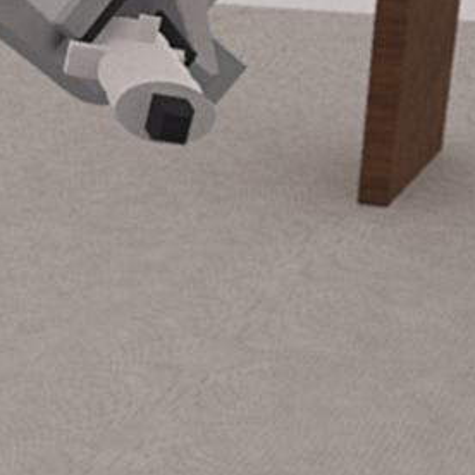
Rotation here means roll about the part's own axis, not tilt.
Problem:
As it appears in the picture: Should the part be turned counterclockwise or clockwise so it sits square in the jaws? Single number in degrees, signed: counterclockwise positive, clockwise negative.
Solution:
-27.9
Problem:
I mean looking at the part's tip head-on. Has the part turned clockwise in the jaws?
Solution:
No
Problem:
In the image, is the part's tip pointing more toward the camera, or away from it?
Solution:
Toward
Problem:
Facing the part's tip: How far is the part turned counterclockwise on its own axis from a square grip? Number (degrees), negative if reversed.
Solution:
27.9
